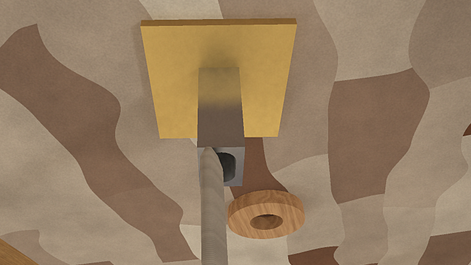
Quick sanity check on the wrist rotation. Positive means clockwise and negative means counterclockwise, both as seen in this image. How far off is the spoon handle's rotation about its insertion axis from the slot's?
-22°
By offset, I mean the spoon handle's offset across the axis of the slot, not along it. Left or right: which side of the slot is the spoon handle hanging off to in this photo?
left
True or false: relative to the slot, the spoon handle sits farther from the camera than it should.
False
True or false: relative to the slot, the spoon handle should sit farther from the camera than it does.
True
